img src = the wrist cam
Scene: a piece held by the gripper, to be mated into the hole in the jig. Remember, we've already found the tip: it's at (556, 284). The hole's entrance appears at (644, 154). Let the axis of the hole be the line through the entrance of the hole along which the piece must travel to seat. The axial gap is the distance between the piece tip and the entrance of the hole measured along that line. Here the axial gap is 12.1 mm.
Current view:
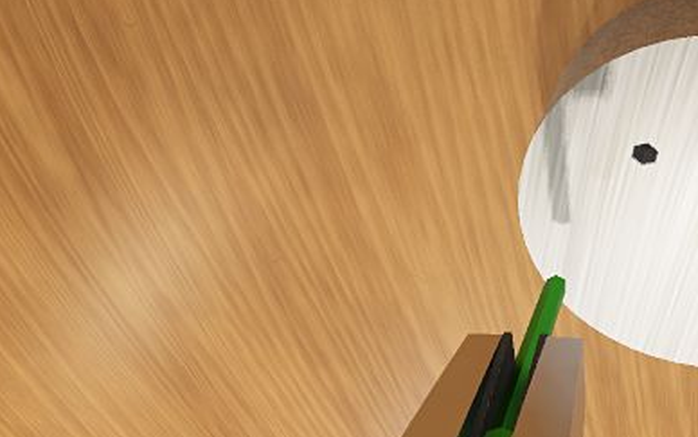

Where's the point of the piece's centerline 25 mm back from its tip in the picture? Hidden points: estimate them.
(536, 341)
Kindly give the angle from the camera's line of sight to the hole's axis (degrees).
32
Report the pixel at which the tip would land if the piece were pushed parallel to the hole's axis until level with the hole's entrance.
(566, 249)
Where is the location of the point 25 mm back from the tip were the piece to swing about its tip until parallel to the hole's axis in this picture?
(532, 370)
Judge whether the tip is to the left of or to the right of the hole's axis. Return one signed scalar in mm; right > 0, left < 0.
-10.9
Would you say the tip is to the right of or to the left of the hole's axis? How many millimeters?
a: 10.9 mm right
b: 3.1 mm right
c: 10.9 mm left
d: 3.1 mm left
c
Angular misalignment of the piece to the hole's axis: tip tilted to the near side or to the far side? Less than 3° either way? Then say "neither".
Far side
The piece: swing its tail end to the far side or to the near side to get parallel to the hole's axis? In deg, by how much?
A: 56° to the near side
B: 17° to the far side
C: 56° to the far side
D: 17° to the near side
B
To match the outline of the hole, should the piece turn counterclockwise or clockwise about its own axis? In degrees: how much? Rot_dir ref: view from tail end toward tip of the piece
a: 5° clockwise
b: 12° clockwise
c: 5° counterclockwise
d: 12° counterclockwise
b
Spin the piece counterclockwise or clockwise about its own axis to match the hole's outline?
Clockwise
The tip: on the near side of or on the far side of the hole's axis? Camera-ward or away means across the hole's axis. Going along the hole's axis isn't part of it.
Far side
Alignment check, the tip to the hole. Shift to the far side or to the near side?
Near side
